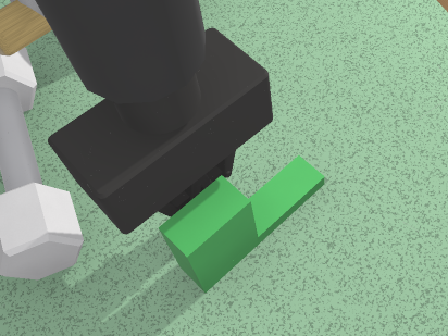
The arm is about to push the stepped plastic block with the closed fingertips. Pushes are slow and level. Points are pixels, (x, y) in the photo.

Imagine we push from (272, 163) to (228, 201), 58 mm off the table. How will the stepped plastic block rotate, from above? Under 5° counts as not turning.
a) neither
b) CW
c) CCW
a
